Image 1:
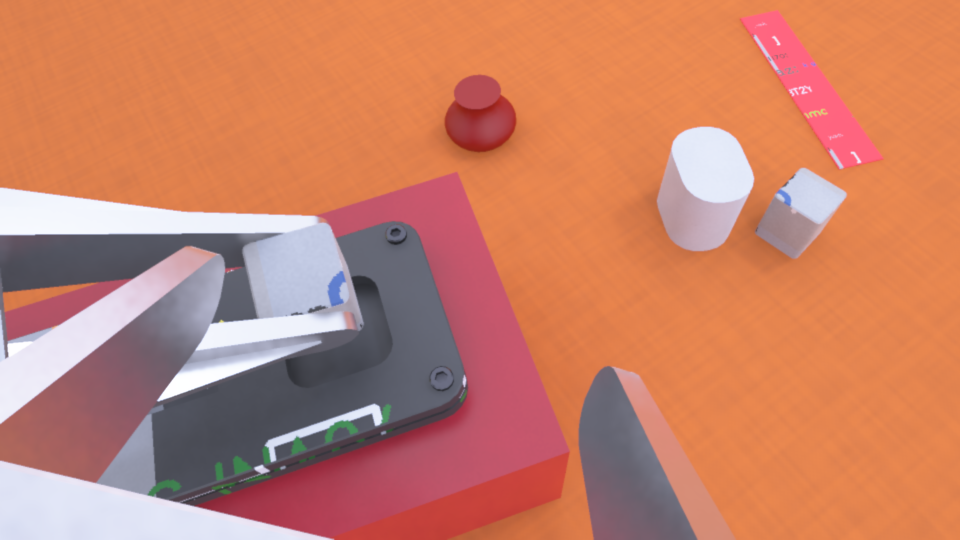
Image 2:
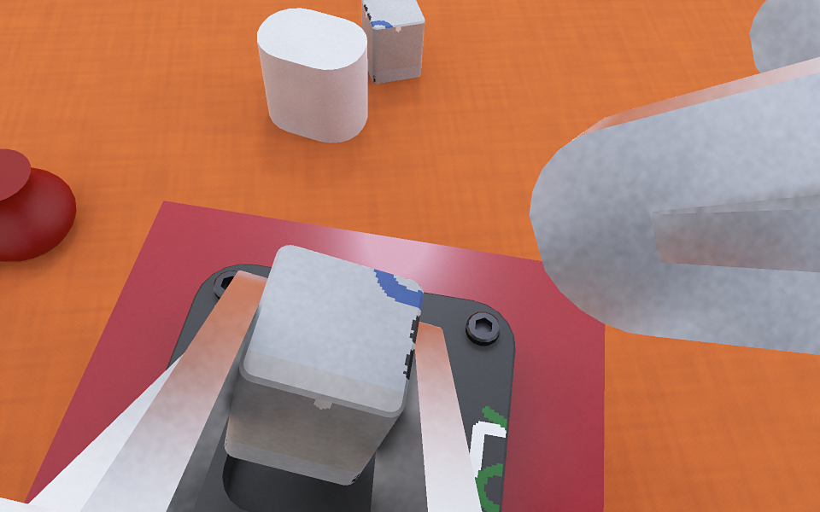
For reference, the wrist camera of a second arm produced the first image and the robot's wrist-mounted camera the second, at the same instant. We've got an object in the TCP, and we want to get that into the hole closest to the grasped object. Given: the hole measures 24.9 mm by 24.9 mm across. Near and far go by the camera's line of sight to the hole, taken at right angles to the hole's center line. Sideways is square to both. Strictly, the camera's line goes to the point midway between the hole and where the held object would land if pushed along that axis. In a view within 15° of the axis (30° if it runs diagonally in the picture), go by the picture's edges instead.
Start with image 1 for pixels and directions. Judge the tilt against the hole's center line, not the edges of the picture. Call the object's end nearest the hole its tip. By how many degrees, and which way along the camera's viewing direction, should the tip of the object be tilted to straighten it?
13.1° toward the camera

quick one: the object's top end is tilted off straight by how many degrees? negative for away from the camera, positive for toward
+13.1°

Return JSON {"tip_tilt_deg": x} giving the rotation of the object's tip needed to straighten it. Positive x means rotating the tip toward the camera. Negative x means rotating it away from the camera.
{"tip_tilt_deg": 13.1}

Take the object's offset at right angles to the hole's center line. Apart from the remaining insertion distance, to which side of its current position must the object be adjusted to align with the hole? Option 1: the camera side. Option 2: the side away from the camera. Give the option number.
1
